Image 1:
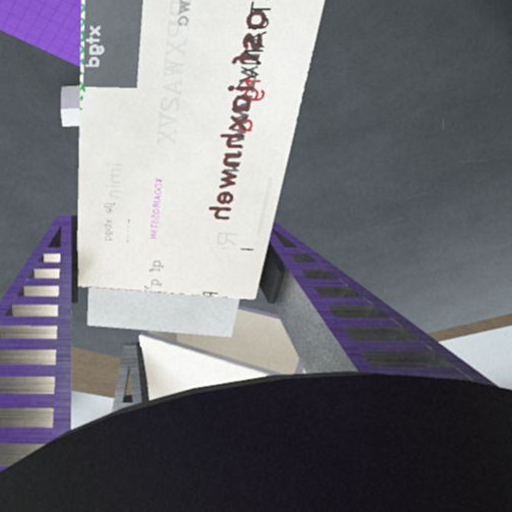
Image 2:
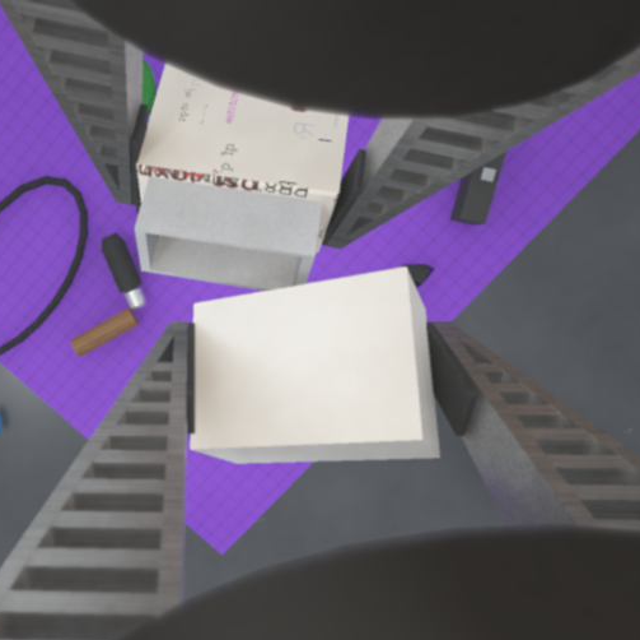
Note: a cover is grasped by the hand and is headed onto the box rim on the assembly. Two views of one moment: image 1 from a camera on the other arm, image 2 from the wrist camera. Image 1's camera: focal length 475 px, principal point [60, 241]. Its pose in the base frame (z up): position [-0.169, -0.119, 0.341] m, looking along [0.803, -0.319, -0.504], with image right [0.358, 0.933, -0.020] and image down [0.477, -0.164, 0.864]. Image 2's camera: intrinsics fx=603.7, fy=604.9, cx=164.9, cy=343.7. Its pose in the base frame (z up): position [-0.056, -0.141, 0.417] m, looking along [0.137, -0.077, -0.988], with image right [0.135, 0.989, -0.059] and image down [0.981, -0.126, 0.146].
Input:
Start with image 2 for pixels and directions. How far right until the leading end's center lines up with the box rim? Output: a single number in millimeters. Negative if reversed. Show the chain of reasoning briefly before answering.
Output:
Leading end at [308, 305], box rim at [221, 264]
Gap along the axis ≈ 5.2 mm
Pushed straight on, it lands at [311, 282]
Its miss has a component of 92.2 px right
Scale that way ≈ 5.05 px/mm
Offset = 92.2 / 5.05 = 18.3 mm
=> -18.3
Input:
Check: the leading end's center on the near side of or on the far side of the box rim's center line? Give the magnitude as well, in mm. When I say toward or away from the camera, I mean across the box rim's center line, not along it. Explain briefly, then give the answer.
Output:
Image 2: leading end at [308, 305], box rim at [221, 264]
Image 1: leading end at [225, 329], box rim at [156, 311]
Let g be the gap along the axis, d the offset away from image 2's camera, and s the offset to the right in image 2
s ≈ 18.3 mm
In image 2 it looks 4.5 mm out along the axis: 0.86 g + 0.51 d - 0.04 s = 4.5
In image 1 it looks 2.2 mm out along the axis: 0.81 g - 0.58 d - 0.05 s = 2.2
Solving: g = 5.1 mm, d = 1.7 mm
=> Far side, 1.7 mm
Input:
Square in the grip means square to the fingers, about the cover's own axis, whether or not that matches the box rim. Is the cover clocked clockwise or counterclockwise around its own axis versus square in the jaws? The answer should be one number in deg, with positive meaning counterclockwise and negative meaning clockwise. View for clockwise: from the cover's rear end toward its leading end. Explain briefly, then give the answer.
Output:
Across its leading end, its midline runs from [217, 319] to [416, 288]
Square in the fingers, that would run from [207, 303] to [411, 307]
So it's rolled about 27° counterclockwise
=> 27
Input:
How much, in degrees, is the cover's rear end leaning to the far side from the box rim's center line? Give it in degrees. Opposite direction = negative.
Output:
6
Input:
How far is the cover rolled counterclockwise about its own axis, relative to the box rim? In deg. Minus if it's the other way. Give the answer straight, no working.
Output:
27
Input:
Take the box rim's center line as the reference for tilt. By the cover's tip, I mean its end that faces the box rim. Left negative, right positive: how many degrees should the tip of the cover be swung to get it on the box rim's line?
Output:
10°
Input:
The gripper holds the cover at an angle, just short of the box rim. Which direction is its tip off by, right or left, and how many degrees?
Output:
Left, 10 degrees
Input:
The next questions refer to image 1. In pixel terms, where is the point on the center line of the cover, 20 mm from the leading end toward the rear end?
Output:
[225, 381]
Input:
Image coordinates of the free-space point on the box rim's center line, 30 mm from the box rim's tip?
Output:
[147, 396]
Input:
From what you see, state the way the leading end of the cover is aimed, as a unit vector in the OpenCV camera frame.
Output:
[-0.18, -0.83, -0.53]
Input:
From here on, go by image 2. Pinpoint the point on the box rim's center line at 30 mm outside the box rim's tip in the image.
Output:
[192, 404]
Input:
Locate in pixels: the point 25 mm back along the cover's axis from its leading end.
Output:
[313, 432]
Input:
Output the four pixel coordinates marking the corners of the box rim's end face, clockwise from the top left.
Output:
[134, 228], [314, 256], [301, 297], [141, 270]
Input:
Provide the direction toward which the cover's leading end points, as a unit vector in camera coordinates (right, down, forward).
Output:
[0.04, -0.95, 0.31]
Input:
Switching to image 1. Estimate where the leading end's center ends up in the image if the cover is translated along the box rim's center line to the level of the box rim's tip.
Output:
[229, 313]
